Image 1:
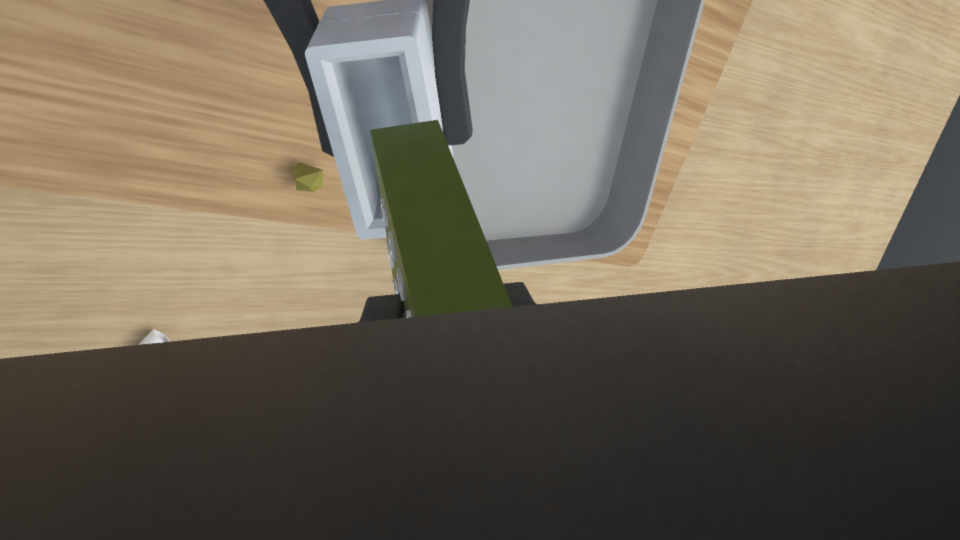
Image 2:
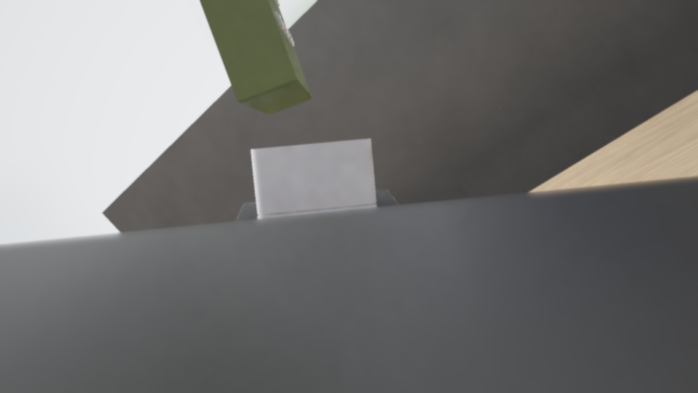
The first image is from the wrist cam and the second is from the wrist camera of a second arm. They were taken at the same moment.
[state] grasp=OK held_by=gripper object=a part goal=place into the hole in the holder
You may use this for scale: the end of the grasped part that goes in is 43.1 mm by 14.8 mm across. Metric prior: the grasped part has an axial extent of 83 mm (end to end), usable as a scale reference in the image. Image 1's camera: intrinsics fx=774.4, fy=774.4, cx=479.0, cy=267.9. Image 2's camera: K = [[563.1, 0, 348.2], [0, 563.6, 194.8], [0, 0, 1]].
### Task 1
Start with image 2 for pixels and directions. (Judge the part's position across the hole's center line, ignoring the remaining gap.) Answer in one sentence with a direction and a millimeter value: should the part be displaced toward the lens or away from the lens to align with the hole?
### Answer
It should be displaced 8.7 mm toward the lens.
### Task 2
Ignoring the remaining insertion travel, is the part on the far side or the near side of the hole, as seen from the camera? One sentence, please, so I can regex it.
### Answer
It is on the far side.
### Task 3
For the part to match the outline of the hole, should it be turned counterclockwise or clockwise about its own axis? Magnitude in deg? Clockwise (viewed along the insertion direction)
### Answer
5 deg counterclockwise
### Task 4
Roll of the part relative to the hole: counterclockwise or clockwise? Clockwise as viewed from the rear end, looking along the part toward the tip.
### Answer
clockwise
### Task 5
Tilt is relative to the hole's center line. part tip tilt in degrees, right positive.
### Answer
15
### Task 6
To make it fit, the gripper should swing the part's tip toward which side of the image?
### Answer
Left
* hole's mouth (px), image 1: x=384, y=147
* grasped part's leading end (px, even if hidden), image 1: x=413, y=206
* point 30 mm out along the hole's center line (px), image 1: x=366, y=221
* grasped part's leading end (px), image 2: x=280, y=101
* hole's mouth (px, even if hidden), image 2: x=311, y=147
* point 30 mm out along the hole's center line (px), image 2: x=300, y=29
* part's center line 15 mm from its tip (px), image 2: x=260, y=47
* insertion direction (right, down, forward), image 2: [0.09, 0.99, 0.06]
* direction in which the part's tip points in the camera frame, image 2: [0.34, 0.94, 0.07]
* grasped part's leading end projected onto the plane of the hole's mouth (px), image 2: x=285, y=151
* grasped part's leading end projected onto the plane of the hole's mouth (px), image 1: x=419, y=174
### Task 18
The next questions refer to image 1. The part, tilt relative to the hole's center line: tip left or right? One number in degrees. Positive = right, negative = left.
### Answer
-14
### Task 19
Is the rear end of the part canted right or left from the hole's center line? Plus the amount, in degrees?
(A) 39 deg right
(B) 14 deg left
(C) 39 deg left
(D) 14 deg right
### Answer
D
